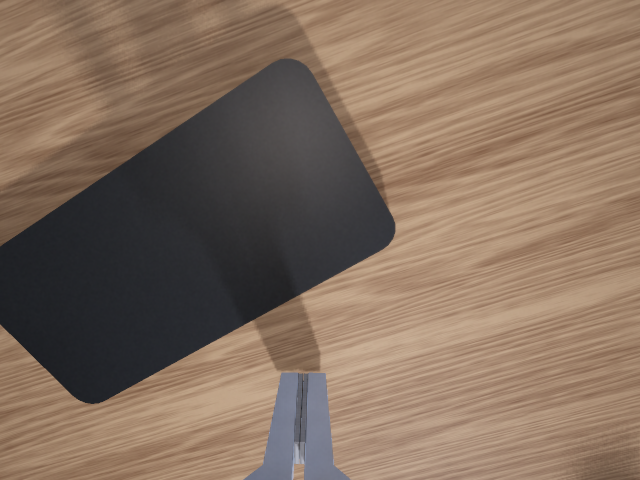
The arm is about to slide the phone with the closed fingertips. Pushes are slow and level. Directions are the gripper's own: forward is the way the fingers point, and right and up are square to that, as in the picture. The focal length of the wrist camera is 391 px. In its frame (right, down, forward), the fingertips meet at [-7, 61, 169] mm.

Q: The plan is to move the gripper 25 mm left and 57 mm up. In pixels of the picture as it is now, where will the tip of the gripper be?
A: [236, 260]

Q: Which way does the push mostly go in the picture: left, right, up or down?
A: up

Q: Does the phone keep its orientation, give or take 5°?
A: No.

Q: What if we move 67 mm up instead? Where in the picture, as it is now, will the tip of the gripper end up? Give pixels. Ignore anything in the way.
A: [302, 236]
